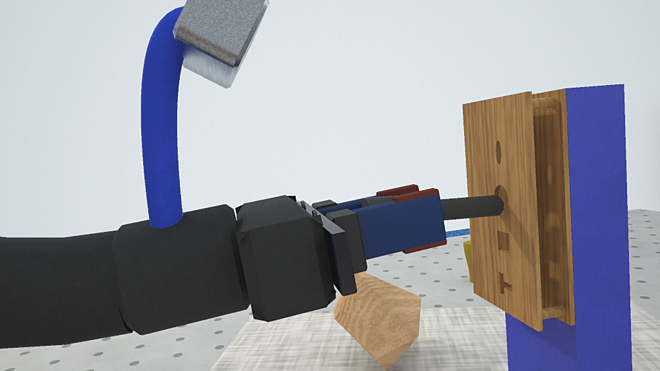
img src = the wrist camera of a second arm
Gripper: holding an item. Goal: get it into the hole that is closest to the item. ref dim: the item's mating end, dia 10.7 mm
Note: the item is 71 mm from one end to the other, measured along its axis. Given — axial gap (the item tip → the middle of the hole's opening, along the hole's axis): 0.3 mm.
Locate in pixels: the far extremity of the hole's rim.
(494, 198)
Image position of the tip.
(500, 204)
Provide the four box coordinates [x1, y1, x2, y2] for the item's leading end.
[496, 198, 503, 211]
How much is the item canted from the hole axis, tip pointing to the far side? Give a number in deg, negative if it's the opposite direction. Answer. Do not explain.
+0.4
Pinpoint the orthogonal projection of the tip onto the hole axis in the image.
(500, 197)
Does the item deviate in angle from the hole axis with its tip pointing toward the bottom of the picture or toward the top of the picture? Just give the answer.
down
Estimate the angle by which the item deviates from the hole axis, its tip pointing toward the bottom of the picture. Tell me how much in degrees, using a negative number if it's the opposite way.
+2.0
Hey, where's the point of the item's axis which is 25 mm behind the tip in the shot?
(454, 208)
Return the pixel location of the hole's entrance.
(500, 197)
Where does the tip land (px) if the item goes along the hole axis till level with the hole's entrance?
(500, 204)
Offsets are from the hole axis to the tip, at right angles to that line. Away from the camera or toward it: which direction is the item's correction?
Toward the camera.
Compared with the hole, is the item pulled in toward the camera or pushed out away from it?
Pushed out
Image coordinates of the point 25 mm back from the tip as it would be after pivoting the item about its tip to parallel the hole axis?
(454, 210)
